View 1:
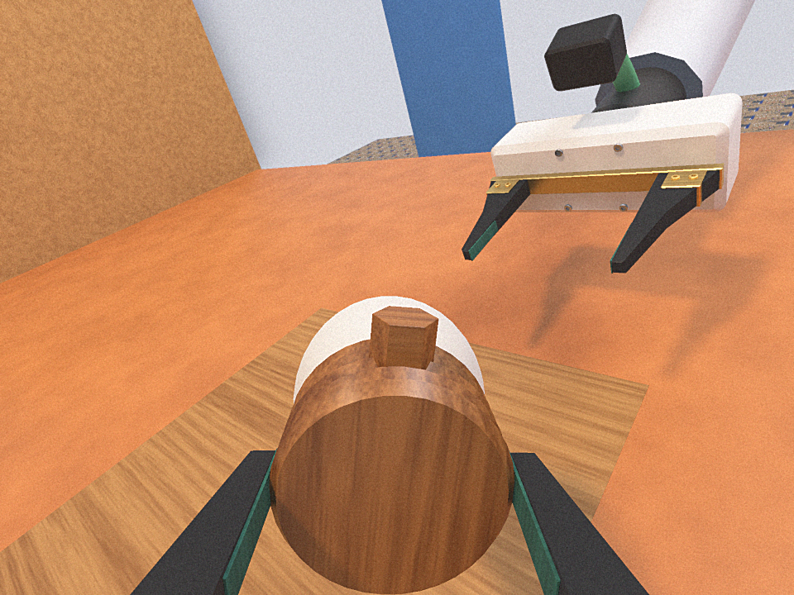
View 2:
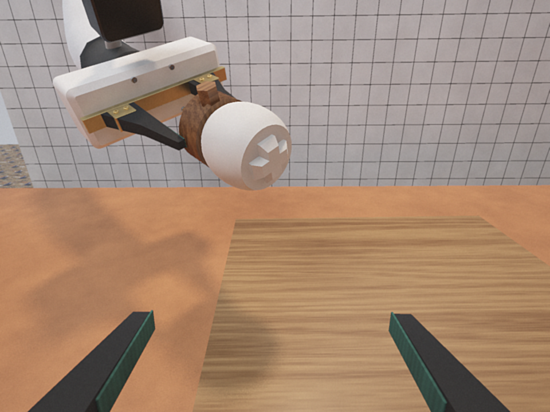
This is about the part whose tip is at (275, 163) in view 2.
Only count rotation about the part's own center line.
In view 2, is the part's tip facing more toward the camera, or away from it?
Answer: Toward
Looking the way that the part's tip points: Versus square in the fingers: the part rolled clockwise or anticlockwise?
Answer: Clockwise
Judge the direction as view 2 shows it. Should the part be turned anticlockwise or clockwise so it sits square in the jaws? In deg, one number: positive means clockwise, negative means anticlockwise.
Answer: 5
